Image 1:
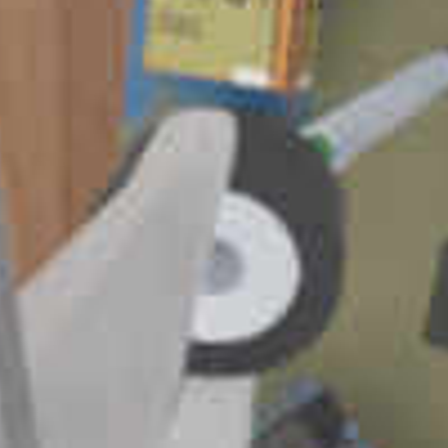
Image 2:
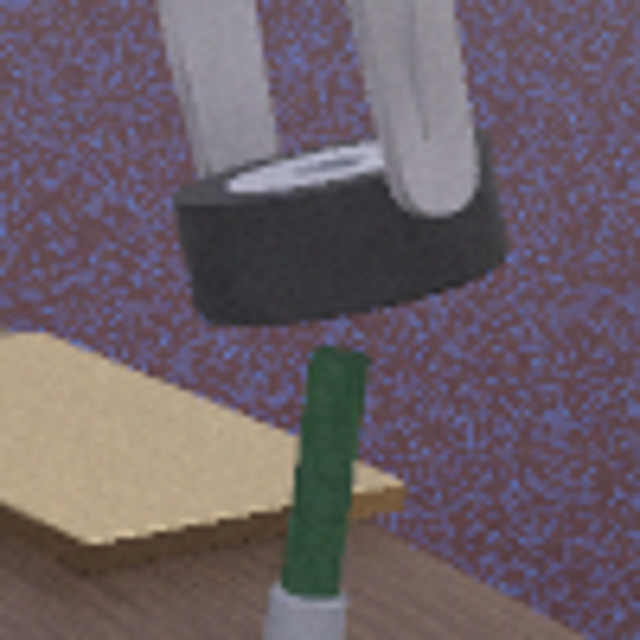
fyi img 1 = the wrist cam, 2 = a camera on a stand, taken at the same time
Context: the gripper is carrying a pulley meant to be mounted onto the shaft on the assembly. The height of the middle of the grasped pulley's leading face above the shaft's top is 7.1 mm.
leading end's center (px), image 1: (226, 217)
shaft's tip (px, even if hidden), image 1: (258, 191)
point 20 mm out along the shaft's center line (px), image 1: (205, 226)
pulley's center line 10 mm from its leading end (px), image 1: (216, 252)
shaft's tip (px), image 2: (340, 355)
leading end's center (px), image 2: (352, 286)
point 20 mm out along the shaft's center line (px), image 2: (363, 178)
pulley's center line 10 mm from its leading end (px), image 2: (334, 198)
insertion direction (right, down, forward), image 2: [-0.08, 0.95, 0.29]
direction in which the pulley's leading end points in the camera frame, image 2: [0.22, 0.96, 0.18]
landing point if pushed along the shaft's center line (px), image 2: (344, 348)
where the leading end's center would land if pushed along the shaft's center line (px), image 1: (244, 205)

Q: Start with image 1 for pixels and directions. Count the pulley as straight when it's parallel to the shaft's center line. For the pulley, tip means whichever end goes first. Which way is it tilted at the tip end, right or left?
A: left

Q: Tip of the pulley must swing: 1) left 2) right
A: 2

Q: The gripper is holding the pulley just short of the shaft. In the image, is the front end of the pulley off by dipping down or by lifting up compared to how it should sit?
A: up

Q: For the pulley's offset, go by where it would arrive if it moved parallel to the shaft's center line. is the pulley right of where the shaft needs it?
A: no

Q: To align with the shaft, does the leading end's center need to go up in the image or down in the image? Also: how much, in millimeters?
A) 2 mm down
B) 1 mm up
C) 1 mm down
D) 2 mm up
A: D

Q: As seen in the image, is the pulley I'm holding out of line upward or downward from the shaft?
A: downward
